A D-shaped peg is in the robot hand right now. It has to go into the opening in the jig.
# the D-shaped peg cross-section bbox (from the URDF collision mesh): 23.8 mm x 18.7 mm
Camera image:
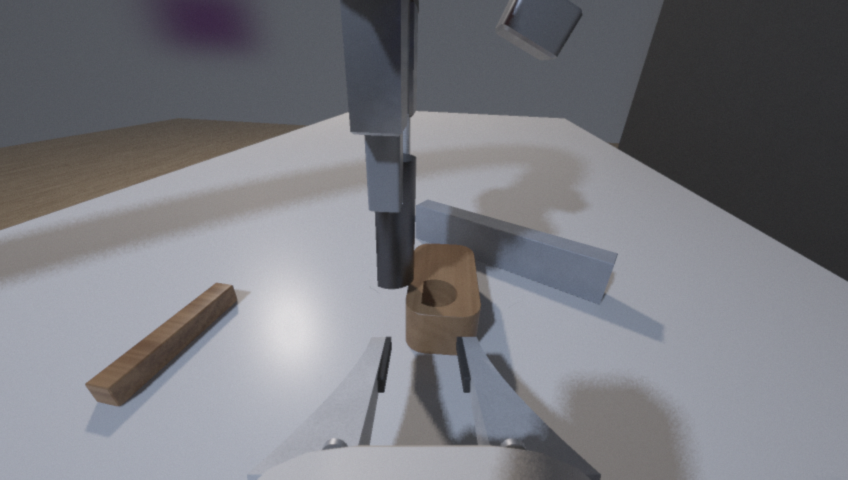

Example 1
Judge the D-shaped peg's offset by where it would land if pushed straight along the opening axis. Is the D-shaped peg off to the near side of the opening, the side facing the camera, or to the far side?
far
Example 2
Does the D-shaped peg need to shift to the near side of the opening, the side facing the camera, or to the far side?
near
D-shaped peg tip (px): [392, 277]
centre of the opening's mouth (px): [435, 292]
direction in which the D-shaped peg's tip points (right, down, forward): [-0.03, 0.90, 0.43]
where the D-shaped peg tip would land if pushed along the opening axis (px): [392, 287]
